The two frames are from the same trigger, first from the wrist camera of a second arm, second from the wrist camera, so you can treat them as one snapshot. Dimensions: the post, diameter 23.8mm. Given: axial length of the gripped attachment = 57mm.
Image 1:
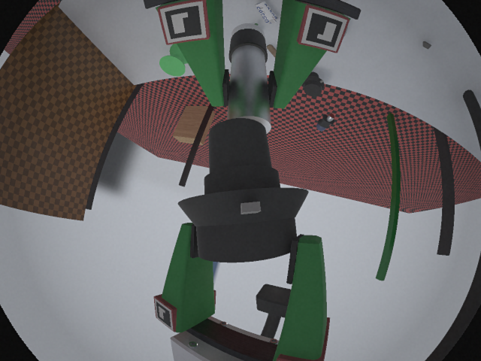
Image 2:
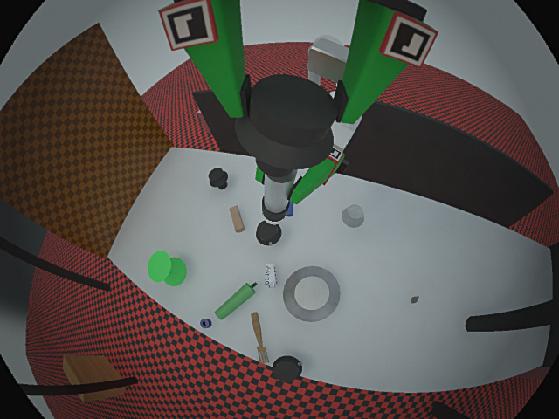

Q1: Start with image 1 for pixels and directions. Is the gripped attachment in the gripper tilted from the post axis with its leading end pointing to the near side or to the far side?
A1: Far side

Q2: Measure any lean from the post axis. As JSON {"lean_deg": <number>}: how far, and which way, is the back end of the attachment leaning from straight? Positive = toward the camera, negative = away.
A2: {"lean_deg": 2.8}

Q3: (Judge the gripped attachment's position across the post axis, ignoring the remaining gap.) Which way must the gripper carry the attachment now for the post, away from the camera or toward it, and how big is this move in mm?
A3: Away from the camera, 1.7 mm.

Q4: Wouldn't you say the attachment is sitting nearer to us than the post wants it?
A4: Yes

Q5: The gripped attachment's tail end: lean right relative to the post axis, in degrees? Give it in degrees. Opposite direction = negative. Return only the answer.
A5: 6.0
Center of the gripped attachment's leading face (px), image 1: (237, 134)
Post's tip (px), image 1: (248, 128)
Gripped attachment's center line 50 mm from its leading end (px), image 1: (246, 236)
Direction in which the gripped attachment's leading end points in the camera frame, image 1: [-0.09, -0.96, 0.25]
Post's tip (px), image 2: (281, 168)
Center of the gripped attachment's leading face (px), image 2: (275, 159)
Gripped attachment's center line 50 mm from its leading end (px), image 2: (293, 106)
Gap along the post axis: 4.8 mm
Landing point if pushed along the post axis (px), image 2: (275, 163)
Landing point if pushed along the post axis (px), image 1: (237, 126)
